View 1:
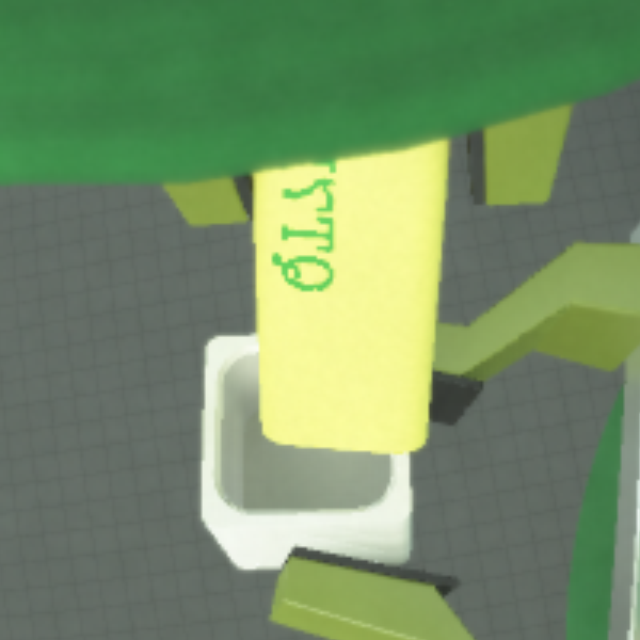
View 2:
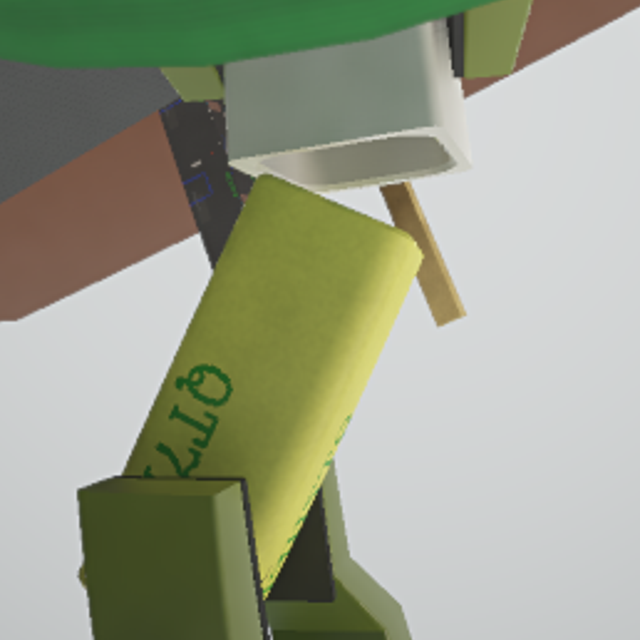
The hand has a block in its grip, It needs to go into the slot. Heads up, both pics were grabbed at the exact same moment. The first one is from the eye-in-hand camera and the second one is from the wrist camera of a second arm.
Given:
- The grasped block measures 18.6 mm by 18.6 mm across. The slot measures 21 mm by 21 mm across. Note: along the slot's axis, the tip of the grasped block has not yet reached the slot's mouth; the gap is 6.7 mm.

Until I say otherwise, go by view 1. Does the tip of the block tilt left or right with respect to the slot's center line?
left

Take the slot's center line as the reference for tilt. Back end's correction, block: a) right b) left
b

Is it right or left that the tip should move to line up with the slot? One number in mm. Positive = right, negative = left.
-6

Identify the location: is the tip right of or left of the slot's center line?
right

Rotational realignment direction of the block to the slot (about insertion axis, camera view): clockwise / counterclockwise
counterclockwise

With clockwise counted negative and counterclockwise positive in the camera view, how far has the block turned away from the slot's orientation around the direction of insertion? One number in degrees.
-7°

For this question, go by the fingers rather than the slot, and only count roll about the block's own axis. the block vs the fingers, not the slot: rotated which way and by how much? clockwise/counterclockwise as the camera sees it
clockwise, 3°

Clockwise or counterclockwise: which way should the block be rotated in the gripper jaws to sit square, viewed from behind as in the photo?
Counterclockwise

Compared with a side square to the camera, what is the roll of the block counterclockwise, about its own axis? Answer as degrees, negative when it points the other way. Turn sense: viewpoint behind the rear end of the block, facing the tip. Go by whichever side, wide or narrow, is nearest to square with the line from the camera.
-5

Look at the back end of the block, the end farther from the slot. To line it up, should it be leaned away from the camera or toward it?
Toward it

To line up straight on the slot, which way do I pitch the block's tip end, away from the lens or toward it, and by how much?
Away from the lens, 29°
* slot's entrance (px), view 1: (304, 426)
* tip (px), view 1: (349, 400)
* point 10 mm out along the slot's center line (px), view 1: (296, 396)
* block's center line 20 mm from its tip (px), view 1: (352, 254)
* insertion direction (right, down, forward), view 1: [-0.01, 0.49, 0.87]
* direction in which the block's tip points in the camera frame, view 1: [-0.05, 0.86, 0.51]
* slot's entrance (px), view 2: (359, 166)
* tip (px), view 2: (346, 214)
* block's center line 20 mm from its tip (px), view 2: (274, 372)
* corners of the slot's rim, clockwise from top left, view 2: (247, 162), (426, 132), (457, 169), (308, 193)
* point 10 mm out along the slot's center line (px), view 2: (368, 247)
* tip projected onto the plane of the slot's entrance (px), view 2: (340, 157)
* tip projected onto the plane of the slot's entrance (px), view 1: (351, 420)
